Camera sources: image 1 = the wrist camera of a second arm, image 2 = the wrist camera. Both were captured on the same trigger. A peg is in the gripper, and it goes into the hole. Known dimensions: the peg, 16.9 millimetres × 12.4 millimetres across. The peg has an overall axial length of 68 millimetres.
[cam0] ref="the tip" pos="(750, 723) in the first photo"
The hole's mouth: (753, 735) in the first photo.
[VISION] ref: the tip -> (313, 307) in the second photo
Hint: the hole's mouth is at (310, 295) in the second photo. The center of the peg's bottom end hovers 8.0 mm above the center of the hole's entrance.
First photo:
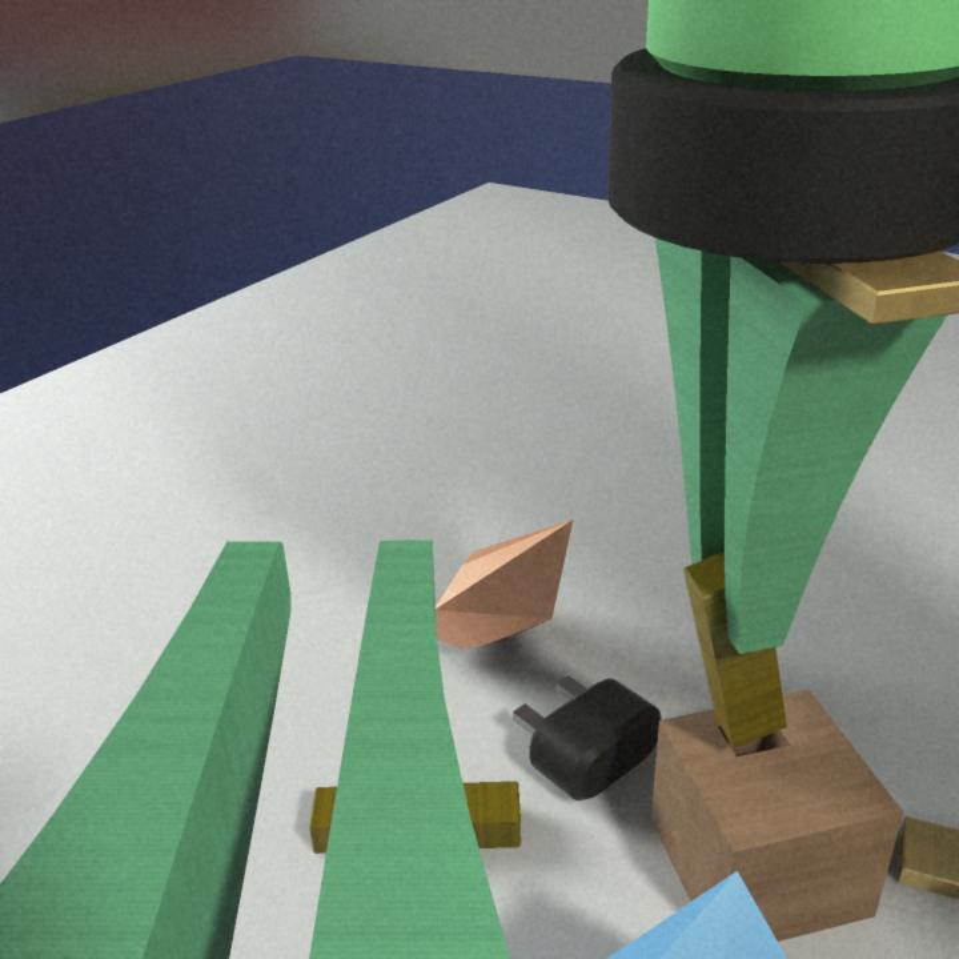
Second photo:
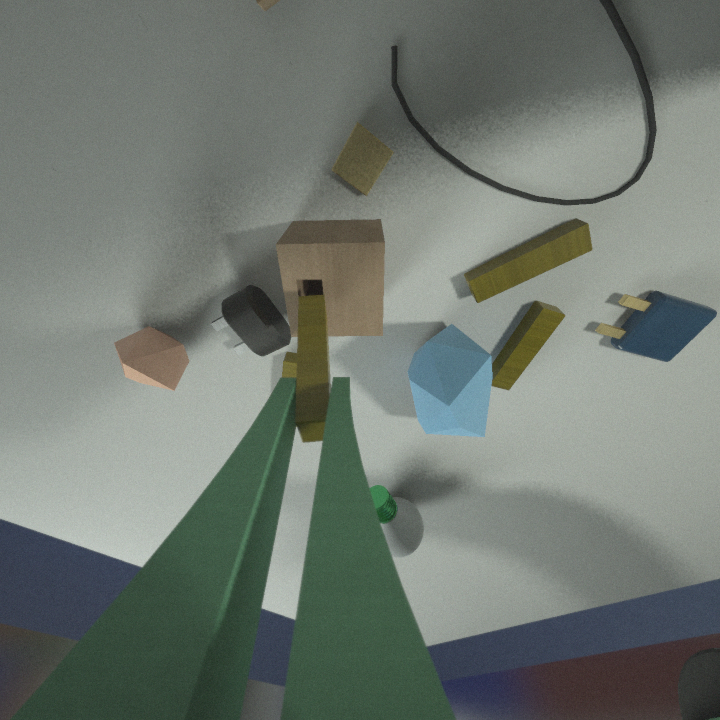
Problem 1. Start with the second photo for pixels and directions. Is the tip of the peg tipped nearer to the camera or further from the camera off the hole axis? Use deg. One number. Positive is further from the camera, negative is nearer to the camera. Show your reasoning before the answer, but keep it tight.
Tip at (313, 307)
50 mm back along its center line: (314, 392)
If it were straight, that would be at (296, 368)
The difference has a component of 21.8 px further from the camera
At about 1.95 px/mm, that's 21.8 / 1.95 = 11.2 mm
Its back end leans asin(11.2 / 50) = 13° that way, so its tip points nearer to the camera
=> -13

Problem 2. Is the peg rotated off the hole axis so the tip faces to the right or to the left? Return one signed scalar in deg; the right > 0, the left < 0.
-11

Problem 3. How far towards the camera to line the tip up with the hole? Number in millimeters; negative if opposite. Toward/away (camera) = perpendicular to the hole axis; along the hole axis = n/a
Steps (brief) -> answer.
The second photo: tip at (313, 307), hole at (310, 295)
The first photo: tip at (750, 723), hole at (753, 735)
Let g be the gap along the axis, d the offset away from the second photo's camera, and s the offset to the right in the second photo
s ≈ 2.9 mm
In the second photo it looks 5.2 mm out along the axis: 0.44 g + 0.9 d - 0.02 s = 5.2
In the first photo it looks 3.5 mm out along the axis: 0.72 g - 0.14 d - 0.68 s = 3.5
Solving: g = 8.0 mm, d = 1.9 mm
=> +1.9
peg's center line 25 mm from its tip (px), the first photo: (741, 672)
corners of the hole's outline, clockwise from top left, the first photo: (717, 726), (769, 715), (790, 745), (736, 757)
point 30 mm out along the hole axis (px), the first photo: (765, 660)
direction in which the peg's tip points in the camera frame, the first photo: [0.28, 0.72, 0.64]
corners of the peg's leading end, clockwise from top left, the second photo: (300, 296), (323, 294), (326, 318), (304, 319)
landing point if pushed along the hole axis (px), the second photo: (315, 300)
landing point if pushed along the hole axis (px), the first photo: (748, 742)
